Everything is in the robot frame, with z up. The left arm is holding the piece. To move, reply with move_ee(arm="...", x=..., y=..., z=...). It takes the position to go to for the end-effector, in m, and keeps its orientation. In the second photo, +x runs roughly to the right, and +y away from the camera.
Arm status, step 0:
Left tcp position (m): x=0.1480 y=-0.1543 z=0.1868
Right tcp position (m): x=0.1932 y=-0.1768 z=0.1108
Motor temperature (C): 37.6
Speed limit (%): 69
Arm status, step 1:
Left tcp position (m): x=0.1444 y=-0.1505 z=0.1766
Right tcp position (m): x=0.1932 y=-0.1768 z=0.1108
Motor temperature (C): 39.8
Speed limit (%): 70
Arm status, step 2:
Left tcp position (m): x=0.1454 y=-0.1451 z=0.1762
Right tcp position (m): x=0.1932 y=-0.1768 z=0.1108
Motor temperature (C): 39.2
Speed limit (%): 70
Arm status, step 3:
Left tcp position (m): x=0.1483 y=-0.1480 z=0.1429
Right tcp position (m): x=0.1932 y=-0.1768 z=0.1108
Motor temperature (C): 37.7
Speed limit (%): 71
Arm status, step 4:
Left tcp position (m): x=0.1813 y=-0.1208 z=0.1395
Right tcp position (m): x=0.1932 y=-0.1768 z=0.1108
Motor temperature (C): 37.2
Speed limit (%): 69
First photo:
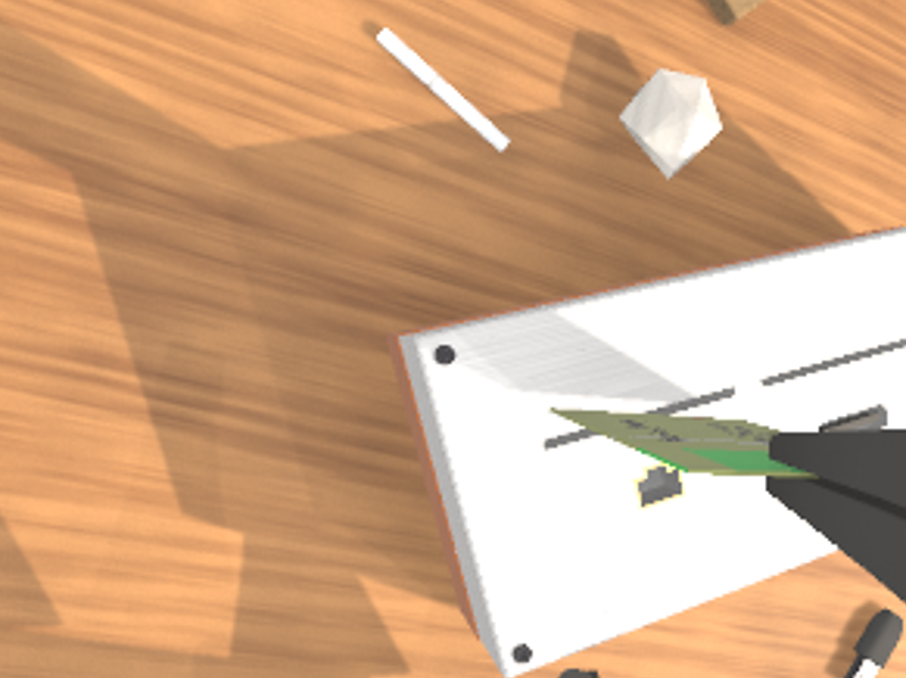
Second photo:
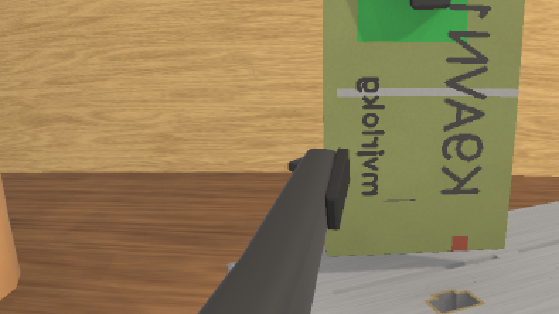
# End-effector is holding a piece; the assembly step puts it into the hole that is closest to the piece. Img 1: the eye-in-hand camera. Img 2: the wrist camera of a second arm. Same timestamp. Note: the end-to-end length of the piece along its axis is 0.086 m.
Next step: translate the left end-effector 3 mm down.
move_ee(arm="left", x=0.1813, y=-0.1208, z=0.1365)
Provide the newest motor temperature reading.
37.2 C
